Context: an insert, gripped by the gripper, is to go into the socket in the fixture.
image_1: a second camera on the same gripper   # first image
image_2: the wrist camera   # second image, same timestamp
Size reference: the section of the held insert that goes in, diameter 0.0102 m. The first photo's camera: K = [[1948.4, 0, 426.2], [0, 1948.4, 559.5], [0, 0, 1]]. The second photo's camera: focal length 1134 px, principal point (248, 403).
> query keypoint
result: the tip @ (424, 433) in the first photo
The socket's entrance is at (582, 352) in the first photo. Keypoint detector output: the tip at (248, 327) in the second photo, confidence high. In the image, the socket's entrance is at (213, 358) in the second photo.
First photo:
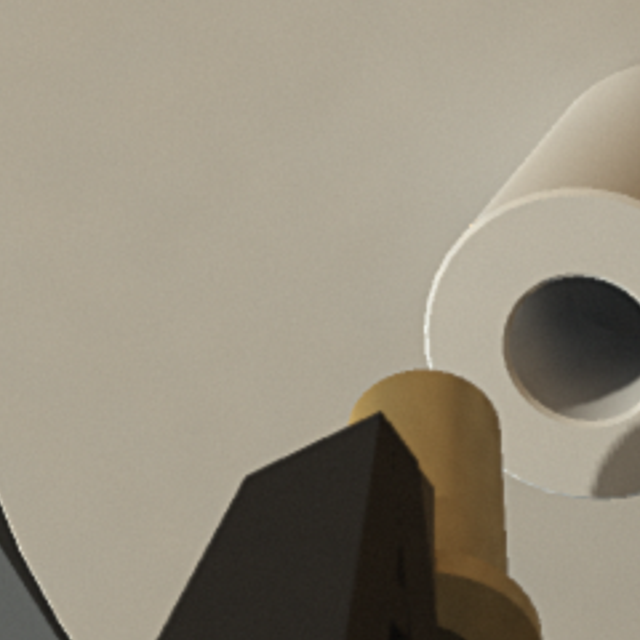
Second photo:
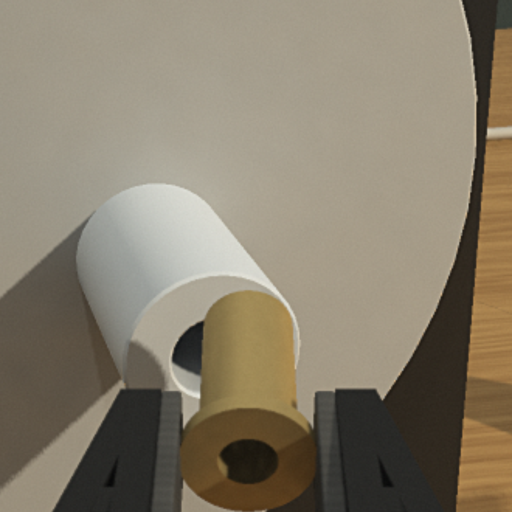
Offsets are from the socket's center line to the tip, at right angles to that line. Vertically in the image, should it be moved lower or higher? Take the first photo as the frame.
Higher
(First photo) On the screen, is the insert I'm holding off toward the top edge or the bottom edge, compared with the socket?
bottom
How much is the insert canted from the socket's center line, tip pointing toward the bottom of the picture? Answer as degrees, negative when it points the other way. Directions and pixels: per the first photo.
-10
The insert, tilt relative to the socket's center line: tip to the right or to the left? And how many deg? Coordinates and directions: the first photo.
left, 16 degrees
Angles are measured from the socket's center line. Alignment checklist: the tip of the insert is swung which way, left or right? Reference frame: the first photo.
left
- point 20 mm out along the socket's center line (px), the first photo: (511, 474)
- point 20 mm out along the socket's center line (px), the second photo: (261, 437)
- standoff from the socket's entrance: 10.2 mm
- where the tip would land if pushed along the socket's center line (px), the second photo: (223, 293)
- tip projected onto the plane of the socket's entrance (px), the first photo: (465, 375)
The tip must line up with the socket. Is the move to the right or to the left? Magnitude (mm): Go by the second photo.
left, 1.4 mm
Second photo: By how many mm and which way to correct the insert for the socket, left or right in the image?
1.4 mm left
